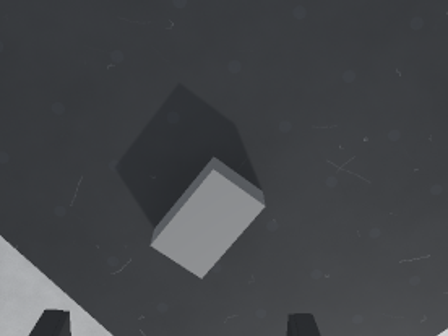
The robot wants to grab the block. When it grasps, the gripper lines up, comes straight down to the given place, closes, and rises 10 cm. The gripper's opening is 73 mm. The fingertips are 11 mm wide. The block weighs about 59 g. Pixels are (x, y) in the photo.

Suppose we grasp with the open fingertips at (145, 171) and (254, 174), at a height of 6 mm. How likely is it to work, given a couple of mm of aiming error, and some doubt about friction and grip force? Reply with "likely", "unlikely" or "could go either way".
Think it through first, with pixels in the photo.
Way in: clear.
The fingers overlap it by 16 mm from their tips.
They only catch its edge, so the first finger pushes it aside.
Answer: unlikely
